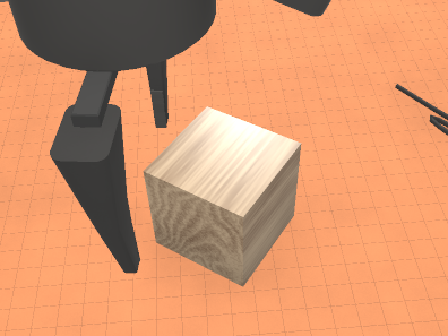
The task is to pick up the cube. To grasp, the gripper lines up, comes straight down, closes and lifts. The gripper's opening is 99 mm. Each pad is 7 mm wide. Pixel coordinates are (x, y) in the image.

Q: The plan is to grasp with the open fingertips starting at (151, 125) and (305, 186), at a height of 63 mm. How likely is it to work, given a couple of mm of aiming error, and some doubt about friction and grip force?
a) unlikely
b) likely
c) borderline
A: c
